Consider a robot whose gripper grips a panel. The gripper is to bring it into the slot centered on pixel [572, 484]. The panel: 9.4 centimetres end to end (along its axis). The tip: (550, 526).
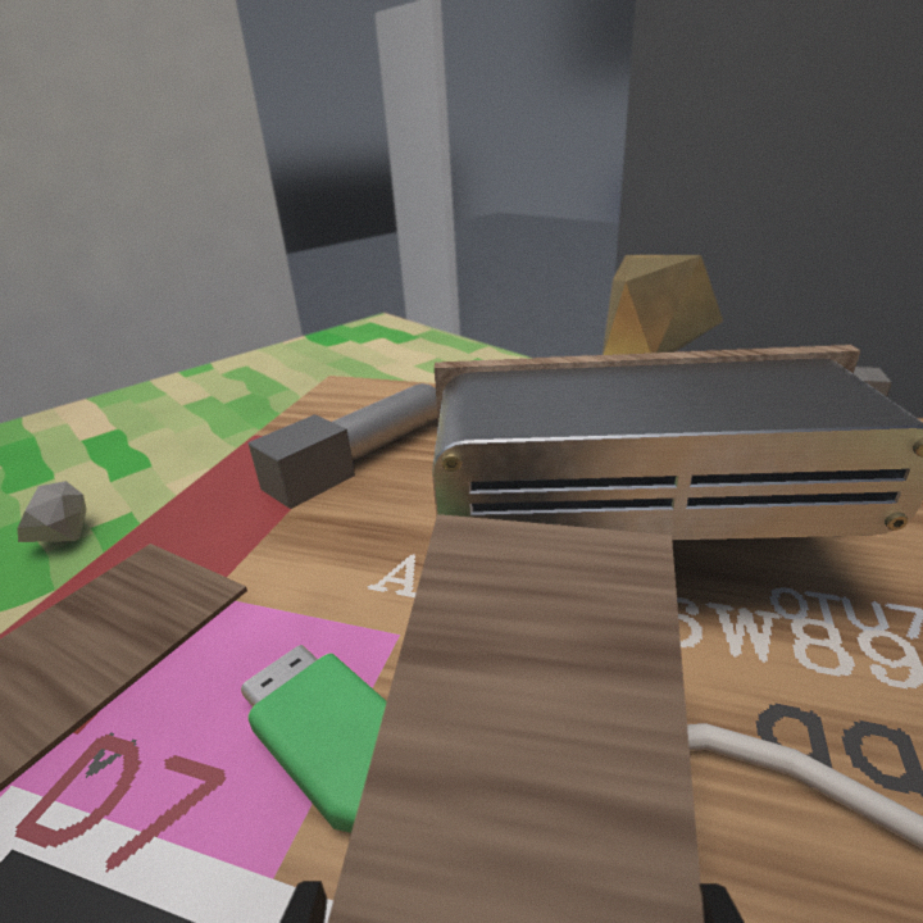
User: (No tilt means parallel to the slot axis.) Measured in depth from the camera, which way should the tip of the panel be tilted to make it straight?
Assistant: Away from the camera
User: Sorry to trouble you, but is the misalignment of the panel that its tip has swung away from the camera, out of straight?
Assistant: No
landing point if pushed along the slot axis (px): (541, 477)
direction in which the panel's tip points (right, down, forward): [0.18, -0.71, 0.68]
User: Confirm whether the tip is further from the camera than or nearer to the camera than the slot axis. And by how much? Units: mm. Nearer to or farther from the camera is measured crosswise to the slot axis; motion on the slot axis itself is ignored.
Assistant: nearer, 4 mm
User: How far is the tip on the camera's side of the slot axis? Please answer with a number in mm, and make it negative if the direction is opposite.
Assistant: 4
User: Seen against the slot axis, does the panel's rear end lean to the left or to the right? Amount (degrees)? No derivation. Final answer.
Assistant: left, 12°
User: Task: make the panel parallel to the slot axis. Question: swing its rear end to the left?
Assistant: no
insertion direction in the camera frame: [0.03, -0.51, 0.86]
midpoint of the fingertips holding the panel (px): (507, 890)
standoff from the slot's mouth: 21 mm
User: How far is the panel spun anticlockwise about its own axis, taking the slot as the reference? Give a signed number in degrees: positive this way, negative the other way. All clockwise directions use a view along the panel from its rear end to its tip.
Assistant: 0
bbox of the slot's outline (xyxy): [470, 477, 676, 491]
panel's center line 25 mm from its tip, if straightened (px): (562, 605)
